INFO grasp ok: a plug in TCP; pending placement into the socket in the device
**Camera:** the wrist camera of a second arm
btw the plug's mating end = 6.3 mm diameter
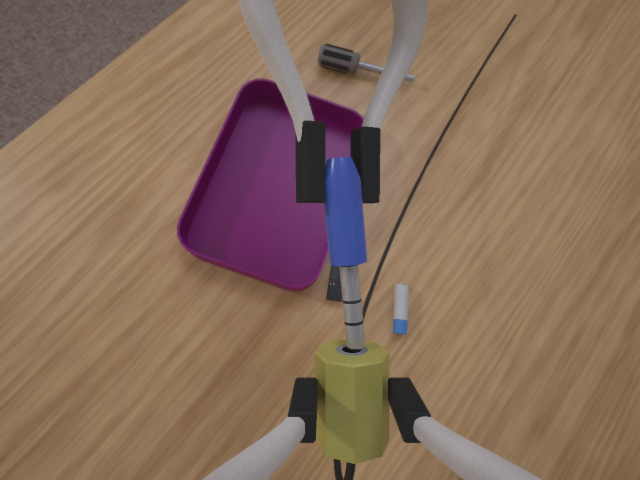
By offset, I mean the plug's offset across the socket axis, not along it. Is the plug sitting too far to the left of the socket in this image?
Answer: No

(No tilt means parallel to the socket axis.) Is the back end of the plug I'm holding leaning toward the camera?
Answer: Yes.

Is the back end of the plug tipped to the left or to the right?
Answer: left

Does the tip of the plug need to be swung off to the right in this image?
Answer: No.

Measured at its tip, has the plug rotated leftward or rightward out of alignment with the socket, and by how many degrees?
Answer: Rightward, 5°
